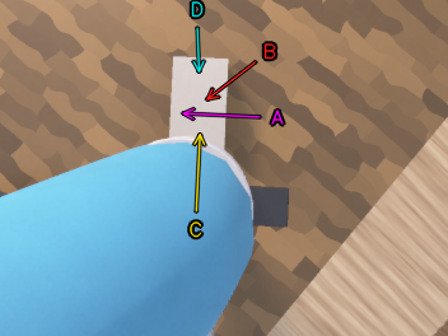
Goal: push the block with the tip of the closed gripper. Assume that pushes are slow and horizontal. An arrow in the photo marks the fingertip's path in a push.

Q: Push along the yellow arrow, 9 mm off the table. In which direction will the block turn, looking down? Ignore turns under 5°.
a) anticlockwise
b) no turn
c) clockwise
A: b
